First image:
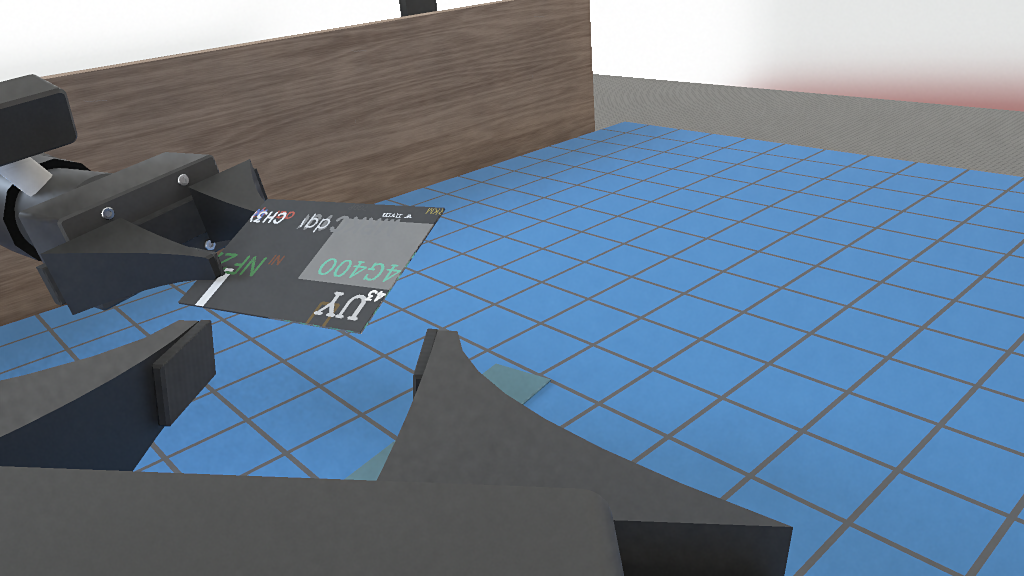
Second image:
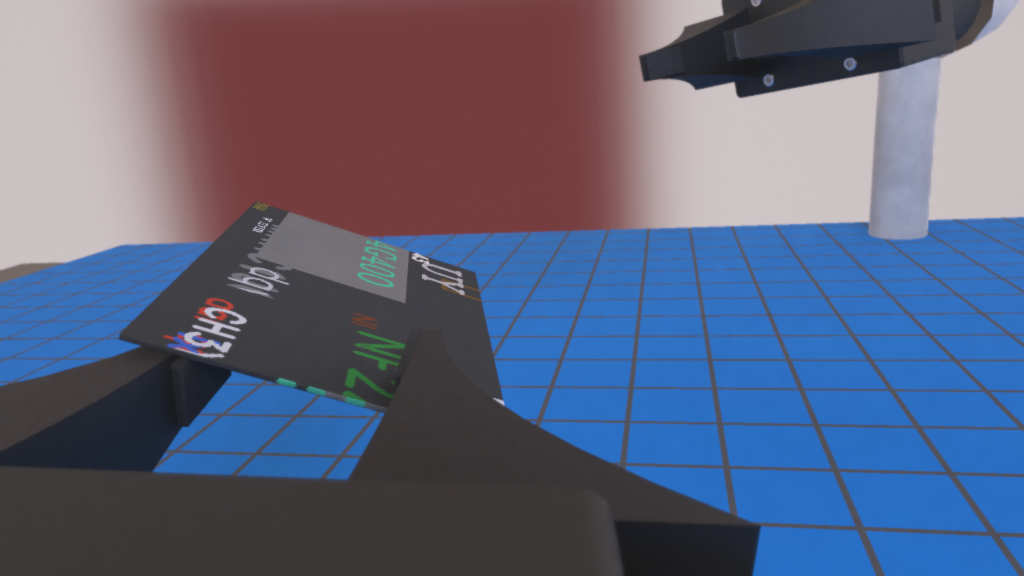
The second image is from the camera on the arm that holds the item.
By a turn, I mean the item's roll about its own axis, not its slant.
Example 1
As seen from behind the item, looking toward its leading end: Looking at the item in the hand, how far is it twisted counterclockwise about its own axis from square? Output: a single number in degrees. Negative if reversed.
-18

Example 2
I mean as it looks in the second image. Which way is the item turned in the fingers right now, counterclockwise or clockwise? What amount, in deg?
18° clockwise

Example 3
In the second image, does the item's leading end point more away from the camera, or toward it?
Away

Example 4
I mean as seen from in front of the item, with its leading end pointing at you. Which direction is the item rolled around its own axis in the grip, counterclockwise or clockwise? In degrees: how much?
18° counterclockwise

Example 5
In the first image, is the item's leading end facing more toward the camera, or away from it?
Toward

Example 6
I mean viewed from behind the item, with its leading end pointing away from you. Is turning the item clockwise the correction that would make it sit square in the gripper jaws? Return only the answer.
No
